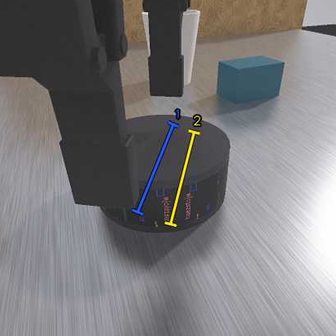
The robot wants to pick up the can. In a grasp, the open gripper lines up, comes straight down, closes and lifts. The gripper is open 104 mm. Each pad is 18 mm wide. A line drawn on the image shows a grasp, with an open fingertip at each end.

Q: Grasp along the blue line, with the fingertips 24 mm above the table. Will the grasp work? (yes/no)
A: yes
